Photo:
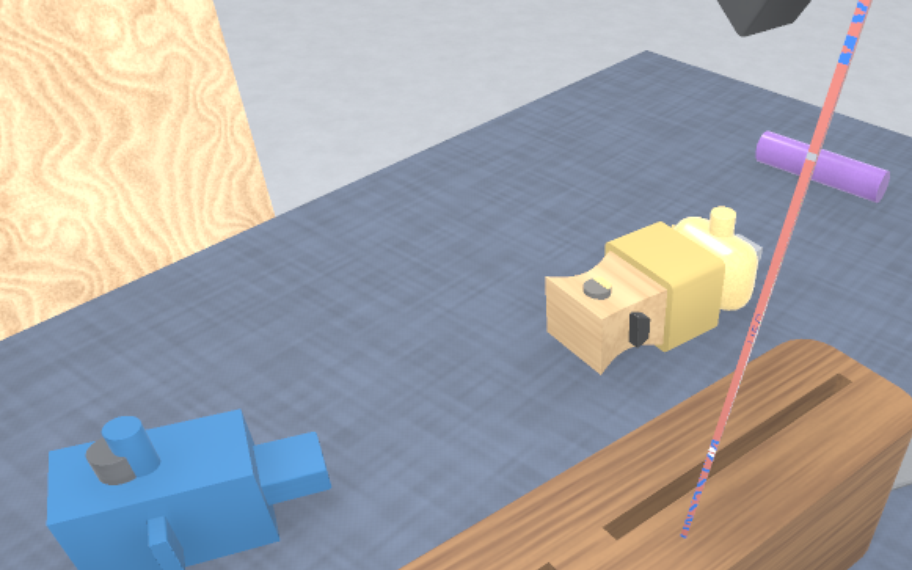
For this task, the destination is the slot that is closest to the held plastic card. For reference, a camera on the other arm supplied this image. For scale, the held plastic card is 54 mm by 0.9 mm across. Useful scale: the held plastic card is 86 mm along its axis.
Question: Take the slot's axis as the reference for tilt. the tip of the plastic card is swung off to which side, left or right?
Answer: left
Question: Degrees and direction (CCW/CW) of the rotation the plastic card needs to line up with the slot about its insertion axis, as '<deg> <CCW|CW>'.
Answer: 30 CW
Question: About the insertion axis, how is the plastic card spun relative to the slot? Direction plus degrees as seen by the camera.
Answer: CCW 30°
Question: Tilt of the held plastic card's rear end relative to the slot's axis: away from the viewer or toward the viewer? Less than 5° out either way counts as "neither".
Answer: neither
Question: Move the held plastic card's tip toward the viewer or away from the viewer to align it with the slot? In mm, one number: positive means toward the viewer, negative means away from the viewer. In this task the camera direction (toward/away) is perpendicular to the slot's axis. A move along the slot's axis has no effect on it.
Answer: 4.4
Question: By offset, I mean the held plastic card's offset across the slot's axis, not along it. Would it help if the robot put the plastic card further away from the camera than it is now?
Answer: No
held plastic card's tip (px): (725, 418)
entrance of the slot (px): (740, 447)
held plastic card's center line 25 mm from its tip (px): (767, 294)
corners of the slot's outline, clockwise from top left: (602, 527), (838, 372), (852, 381), (616, 540)
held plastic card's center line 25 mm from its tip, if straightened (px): (746, 288)
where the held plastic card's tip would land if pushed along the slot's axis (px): (723, 426)
